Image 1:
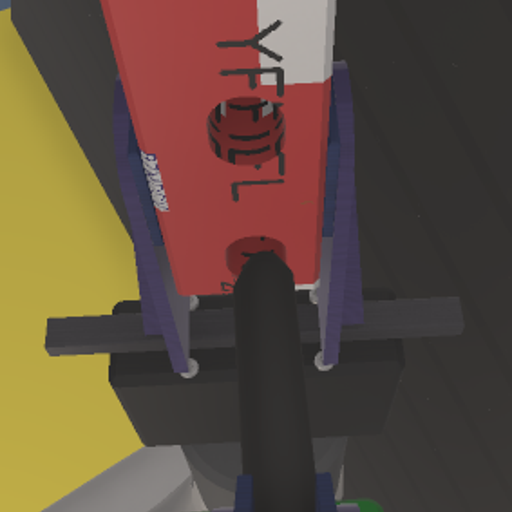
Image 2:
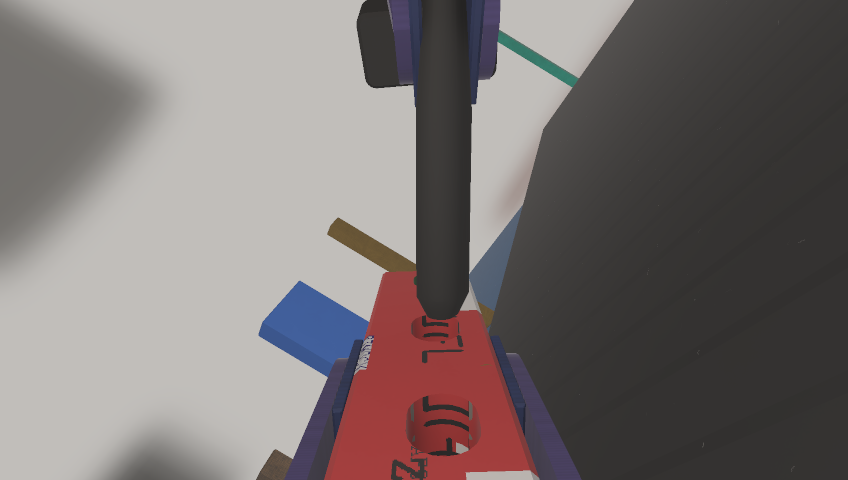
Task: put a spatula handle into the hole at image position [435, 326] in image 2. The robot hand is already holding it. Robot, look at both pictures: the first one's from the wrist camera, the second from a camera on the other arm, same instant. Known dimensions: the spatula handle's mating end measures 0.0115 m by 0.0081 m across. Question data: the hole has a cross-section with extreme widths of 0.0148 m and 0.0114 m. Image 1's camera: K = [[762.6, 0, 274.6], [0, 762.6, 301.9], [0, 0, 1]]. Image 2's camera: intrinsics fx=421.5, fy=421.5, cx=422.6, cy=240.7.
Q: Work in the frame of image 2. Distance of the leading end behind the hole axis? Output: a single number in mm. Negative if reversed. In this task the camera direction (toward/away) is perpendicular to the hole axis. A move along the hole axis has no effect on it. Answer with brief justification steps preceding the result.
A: Image 2: leading end at (442, 314), hole at (435, 326)
Image 1: leading end at (261, 263), hole at (246, 133)
Let g be the gap along the axis, d the offset away from image 2's camera, and s the offset to the right in image 2
s ≈ 1.6 mm
In image 2 it looks 2.3 mm out along the axis: 0.91 g + 0.42 d = 2.3
In image 1 it looks 20.5 mm out along the axis: 0.75 g - 0.67 d = 20.5
Solving: g = 11.0 mm, d = -18.3 mm
So: -18.3
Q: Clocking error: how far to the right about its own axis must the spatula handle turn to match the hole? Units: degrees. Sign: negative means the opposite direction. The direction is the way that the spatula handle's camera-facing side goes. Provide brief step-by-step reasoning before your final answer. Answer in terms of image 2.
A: Across its leading end, its midline runs from (431, 312) to (454, 316)
Matched to the hole, that would run from (429, 314) to (456, 314)
So it's rolled about 29° to the left
So: +29
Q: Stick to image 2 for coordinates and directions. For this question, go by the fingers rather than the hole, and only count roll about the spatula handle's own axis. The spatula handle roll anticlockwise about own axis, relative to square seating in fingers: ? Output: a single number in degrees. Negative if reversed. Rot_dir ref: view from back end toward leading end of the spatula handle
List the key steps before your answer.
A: Across its leading end, its midline runs from (431, 312) to (454, 316)
Square in the fingers, that would run from (429, 314) to (456, 314)
So it's rolled about 29° clockwise
So: -29
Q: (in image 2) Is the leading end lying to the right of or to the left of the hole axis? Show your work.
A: Leading end at (442, 314), hole at (435, 326)
Gap along the axis ≈ 11.1 mm
Pushed straight in, it lands at (443, 368)
Its miss has a component of 7.5 px to the right
Scale that way ≈ 4.71 px/mm
Offset = 7.5 / 4.71 = 1.6 mm
So: Right
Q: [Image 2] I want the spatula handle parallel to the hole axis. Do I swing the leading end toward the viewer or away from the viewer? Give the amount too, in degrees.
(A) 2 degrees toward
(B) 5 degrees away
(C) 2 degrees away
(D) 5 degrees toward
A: B
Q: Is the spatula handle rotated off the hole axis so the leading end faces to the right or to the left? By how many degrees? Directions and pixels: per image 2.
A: Left, 2 degrees
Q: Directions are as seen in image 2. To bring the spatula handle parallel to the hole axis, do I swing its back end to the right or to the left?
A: Left
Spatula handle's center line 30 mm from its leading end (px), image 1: (275, 437)
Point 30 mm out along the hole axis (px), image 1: (253, 313)
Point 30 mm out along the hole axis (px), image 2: (432, 199)
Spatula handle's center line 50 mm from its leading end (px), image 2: (445, 26)
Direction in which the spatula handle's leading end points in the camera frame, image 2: [0.00, 0.99, 0.15]
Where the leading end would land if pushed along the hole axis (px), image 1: (258, 207)
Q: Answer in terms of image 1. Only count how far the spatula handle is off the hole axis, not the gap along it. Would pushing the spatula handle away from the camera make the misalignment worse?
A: Yes
